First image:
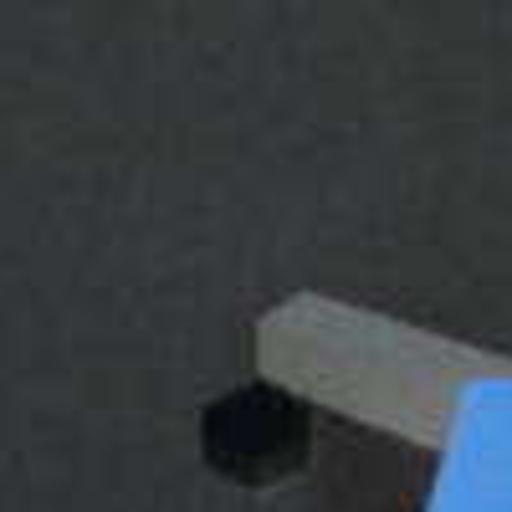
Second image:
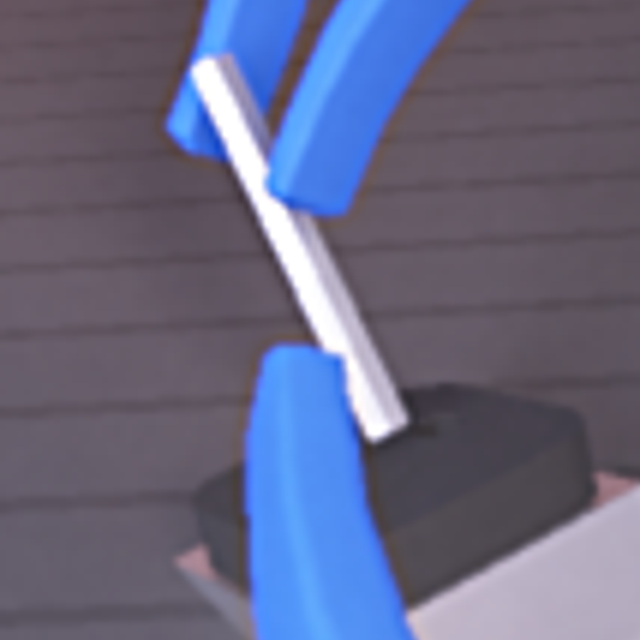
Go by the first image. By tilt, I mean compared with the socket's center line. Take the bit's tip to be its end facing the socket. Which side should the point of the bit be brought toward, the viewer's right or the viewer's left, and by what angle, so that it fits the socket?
The viewer's right, 22°
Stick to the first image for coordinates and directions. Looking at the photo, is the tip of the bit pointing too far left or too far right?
It's pointing too far left.
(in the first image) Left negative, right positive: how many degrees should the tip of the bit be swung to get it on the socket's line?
22°
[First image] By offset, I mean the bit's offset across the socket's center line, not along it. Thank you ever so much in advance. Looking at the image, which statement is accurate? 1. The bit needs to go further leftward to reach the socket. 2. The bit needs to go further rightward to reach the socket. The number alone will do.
1
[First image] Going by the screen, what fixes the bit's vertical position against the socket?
Bring it lower
